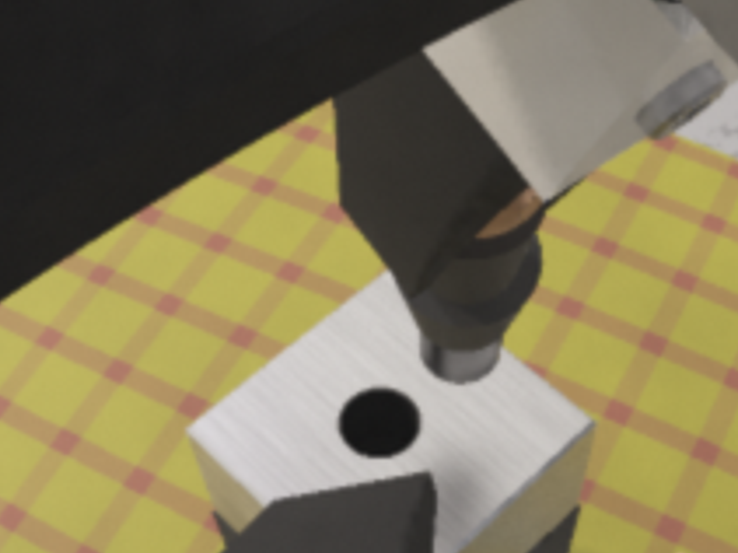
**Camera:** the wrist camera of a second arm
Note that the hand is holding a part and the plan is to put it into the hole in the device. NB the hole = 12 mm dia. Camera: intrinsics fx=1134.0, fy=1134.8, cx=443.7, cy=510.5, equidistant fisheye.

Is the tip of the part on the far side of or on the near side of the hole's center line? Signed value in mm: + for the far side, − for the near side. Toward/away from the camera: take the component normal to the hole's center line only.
0.1
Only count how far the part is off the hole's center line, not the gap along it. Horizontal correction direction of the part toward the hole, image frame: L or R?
L
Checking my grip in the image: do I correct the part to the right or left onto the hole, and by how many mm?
Left, 11.8 mm
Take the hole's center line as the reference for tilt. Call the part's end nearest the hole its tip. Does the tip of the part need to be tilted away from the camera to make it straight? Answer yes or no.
no
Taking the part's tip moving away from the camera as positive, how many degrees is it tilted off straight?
13.2°
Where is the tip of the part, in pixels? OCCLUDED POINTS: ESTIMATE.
[459, 346]
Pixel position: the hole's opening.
[379, 422]
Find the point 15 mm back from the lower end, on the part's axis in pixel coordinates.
[463, 301]
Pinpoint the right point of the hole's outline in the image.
[419, 421]
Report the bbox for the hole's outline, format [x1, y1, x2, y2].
[340, 389, 418, 456]
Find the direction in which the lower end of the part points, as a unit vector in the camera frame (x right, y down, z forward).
[-0.01, 0.23, 0.97]
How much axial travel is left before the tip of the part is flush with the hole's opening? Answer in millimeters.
19.6 mm
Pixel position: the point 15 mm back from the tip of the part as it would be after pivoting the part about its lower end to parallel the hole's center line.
[462, 278]
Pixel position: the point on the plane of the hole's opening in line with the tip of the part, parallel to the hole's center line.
[457, 420]
